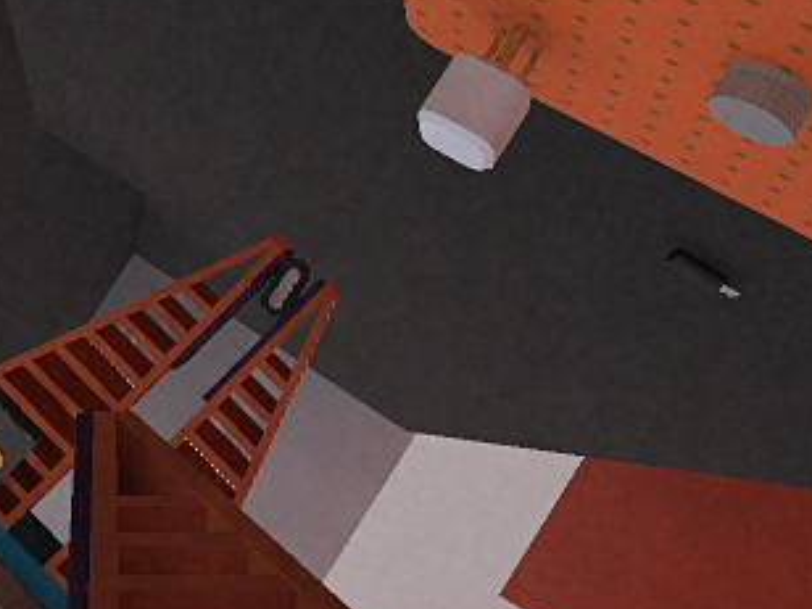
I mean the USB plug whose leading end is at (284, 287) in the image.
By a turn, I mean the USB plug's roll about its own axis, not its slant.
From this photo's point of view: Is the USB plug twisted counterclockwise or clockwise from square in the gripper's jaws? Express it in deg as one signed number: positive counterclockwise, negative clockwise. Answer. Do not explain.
12

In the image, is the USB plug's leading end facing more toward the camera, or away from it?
toward
